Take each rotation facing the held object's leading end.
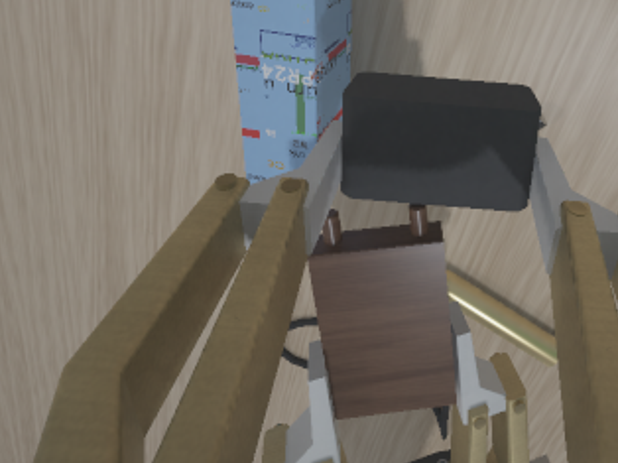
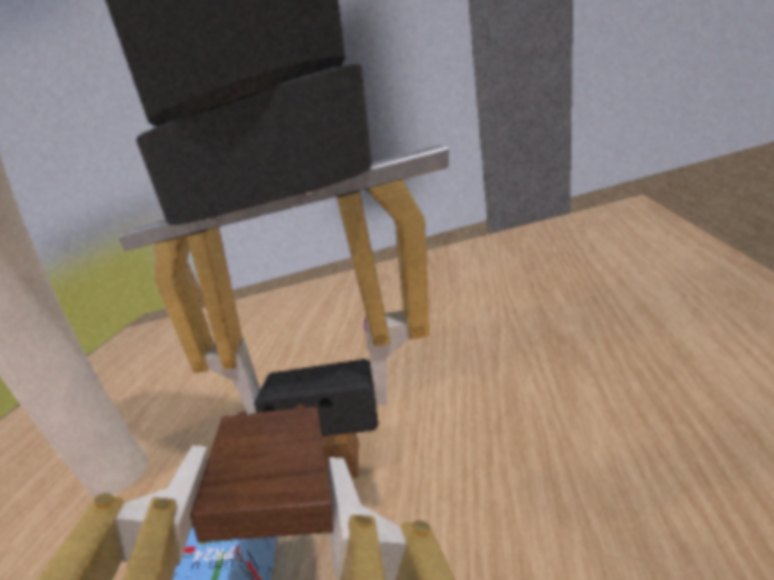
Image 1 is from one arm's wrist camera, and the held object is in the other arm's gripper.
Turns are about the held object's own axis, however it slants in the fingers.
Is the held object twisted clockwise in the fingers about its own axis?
yes
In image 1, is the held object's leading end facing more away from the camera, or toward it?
toward
